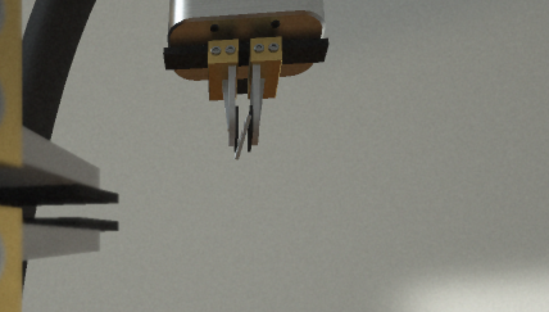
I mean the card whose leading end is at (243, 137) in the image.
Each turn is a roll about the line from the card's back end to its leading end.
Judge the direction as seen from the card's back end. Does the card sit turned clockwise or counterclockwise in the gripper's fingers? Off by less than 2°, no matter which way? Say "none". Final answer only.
Counterclockwise
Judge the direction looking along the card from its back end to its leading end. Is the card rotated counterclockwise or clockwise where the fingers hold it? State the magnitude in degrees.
Counterclockwise, 15°
